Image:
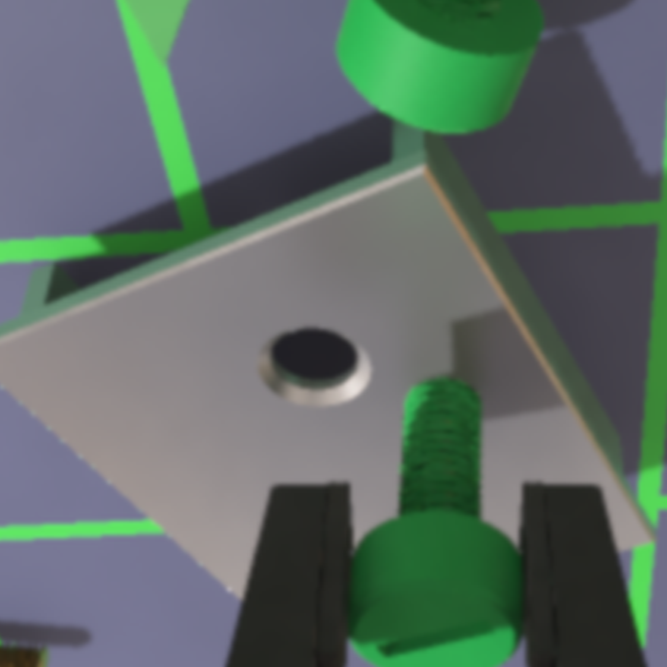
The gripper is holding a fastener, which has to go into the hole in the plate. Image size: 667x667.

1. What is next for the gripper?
Swing the fastener's rear end 2° to the right and 3° away from the viewer, pivoting on its leading end. Move the fastener 13 mm to the left and 4 mm toward the viewer. Then guide it straight in.
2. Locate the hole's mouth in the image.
x=313, y=368
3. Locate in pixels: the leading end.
x=443, y=404
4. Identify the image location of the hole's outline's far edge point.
x=314, y=398
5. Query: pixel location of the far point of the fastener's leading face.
x=441, y=431
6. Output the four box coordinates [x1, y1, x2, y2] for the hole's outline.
[268, 335, 358, 398]
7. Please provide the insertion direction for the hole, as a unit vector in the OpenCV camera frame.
[0.00, -0.79, 0.61]
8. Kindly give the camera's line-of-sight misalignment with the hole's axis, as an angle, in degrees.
47
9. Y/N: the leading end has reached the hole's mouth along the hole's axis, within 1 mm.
Yes
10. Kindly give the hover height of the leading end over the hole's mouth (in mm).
0
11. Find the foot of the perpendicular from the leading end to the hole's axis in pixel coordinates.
x=313, y=370
